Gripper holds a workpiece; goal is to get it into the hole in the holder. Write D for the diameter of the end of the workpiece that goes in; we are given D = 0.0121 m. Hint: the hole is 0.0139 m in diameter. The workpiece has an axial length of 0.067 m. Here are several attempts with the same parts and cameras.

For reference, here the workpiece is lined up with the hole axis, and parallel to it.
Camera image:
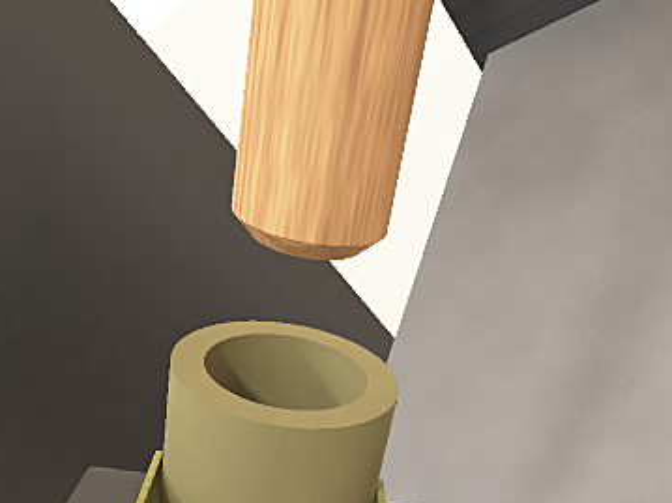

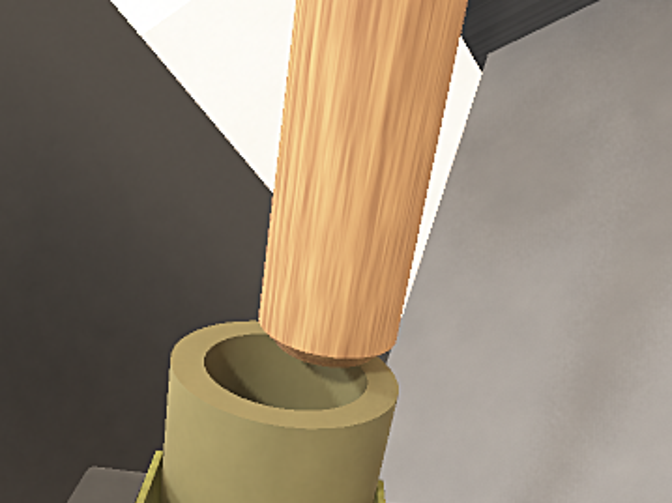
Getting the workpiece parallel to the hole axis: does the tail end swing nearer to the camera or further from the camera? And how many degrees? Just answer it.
0°
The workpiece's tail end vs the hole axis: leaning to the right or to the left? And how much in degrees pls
1° left
